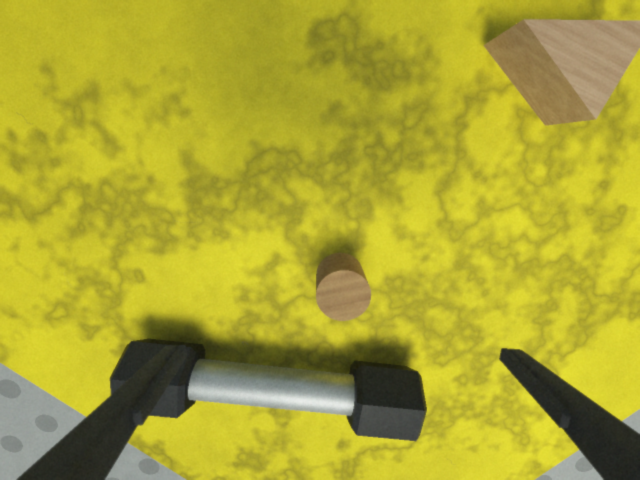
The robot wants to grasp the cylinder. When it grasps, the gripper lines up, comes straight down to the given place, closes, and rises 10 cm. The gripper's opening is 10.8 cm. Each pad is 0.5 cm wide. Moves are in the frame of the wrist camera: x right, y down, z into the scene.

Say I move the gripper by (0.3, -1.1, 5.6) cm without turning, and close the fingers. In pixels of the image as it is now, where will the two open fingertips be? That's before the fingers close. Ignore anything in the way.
(238, 291) and (442, 294)

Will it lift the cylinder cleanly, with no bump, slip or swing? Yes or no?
No
